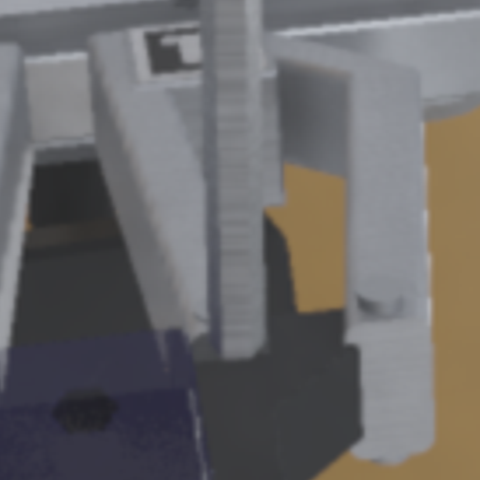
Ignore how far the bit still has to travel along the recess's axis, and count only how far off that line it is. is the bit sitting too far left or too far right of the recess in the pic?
too far right
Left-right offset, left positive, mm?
-10.5 mm
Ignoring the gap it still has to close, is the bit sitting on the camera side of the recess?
No
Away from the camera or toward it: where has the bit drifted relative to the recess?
Away from it
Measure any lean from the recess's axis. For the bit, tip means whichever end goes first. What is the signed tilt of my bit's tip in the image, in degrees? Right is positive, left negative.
-2°
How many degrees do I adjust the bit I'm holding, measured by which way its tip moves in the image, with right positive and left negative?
2°
